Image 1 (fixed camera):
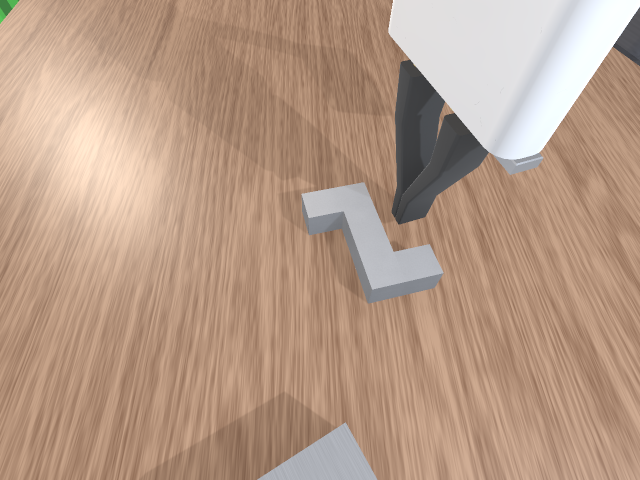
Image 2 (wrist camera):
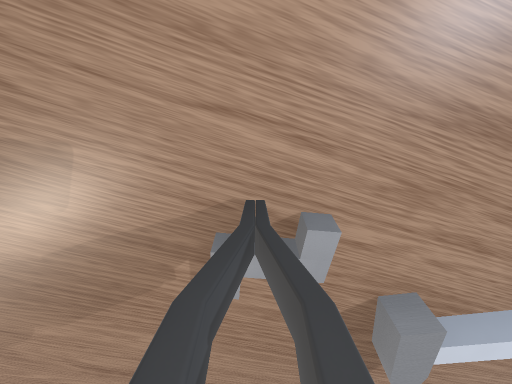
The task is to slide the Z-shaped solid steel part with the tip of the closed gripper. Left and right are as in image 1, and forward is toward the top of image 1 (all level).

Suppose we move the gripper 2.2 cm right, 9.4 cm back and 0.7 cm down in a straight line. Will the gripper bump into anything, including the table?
Yes.
